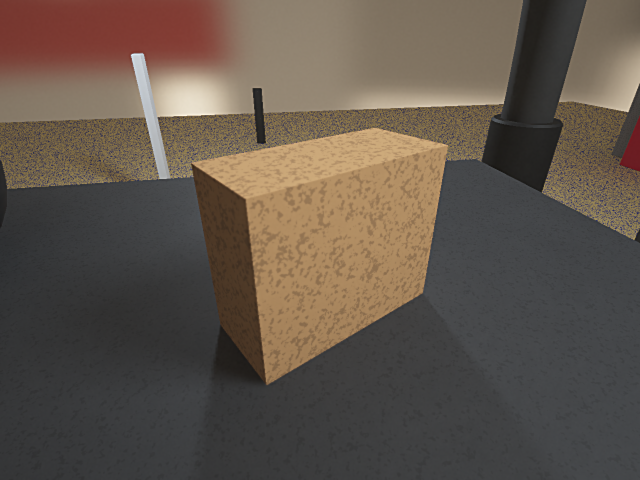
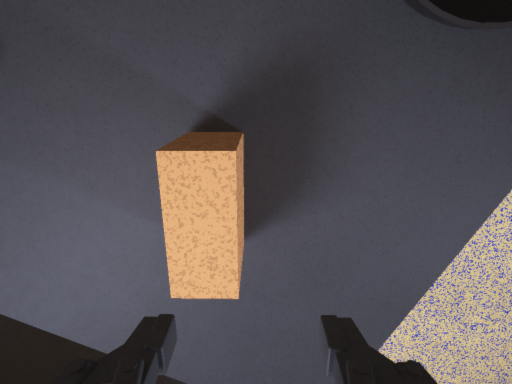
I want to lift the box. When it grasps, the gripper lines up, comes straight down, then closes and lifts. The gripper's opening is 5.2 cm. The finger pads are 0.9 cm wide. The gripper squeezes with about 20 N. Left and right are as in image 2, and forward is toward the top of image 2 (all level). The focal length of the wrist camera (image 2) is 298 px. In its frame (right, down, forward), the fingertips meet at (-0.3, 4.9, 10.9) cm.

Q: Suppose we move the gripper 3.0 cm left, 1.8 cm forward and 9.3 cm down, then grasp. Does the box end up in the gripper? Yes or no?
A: Yes

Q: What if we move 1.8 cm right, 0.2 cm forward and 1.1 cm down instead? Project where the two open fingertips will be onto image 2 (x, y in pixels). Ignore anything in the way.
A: (227, 303) and (358, 304)

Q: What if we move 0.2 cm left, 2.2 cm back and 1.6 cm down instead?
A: (185, 340) and (303, 340)
